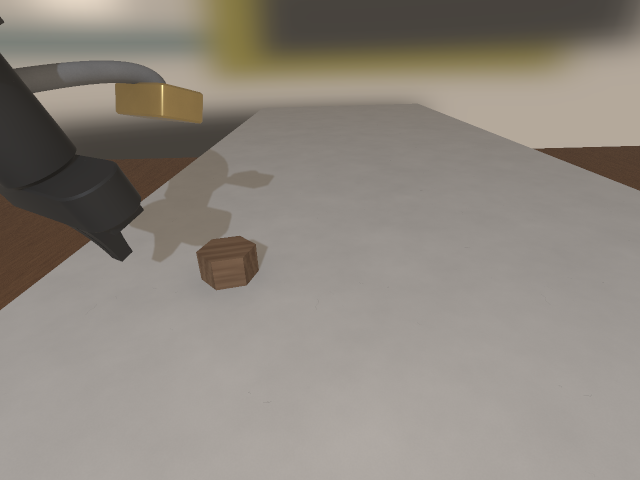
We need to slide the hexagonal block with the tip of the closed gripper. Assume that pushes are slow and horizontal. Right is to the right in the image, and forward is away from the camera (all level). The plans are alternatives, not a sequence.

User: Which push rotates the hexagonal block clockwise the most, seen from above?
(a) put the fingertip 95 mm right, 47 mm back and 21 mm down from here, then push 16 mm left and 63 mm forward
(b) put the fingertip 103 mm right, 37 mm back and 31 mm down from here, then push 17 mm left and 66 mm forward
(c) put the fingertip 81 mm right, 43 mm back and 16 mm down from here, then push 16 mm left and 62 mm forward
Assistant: (c)

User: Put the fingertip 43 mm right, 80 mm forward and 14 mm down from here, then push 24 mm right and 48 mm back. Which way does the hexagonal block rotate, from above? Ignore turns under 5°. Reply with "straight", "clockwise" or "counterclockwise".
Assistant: counterclockwise

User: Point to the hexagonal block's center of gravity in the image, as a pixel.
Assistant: (228, 261)

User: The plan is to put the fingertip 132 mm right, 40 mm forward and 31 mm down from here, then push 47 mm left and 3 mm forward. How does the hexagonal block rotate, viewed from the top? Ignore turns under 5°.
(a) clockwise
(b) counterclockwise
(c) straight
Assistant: b

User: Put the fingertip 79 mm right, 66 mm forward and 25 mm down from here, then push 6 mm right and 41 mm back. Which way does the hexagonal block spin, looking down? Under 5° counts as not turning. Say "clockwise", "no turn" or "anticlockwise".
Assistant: clockwise

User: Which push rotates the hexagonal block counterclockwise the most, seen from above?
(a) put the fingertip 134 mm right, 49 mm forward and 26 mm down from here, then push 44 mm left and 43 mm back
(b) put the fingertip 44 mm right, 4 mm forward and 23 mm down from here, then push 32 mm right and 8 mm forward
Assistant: (b)

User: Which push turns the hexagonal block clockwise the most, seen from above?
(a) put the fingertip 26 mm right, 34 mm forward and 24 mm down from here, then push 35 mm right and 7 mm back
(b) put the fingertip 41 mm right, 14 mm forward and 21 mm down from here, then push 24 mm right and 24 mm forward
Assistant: (b)

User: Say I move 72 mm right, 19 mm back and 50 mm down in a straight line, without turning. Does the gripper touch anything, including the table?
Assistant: Yes
